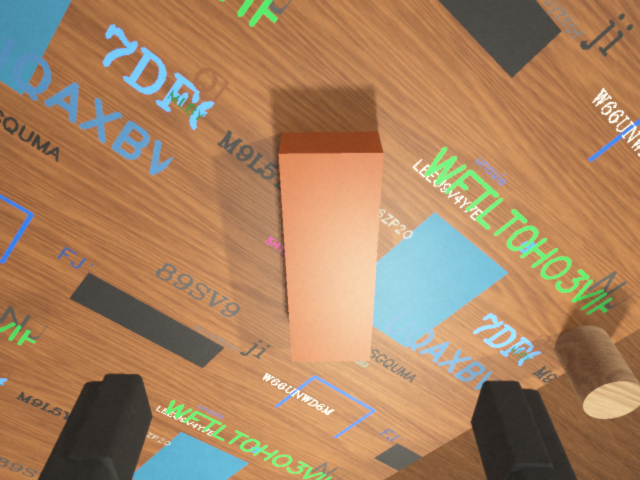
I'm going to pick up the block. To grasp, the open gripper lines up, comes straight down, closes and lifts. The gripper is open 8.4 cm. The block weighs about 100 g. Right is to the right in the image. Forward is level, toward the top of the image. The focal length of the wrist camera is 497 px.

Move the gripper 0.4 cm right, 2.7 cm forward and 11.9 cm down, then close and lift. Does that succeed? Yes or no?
Yes

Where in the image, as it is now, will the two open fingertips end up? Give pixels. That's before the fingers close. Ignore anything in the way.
(227, 123) and (425, 127)

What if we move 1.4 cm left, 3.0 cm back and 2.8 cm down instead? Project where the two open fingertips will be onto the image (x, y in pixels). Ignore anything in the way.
(147, 384) and (397, 389)

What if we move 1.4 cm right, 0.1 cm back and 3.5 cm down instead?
(224, 305) and (489, 310)

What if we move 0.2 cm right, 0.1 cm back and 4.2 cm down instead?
(191, 291) and (447, 296)

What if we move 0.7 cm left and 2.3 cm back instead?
(138, 449) and (435, 454)

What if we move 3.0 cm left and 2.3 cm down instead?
(70, 330) and (356, 336)

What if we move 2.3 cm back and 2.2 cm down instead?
(182, 384) and (445, 389)

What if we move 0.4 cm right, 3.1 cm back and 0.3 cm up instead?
(182, 474) and (474, 479)

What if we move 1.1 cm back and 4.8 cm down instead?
(194, 302) and (435, 306)
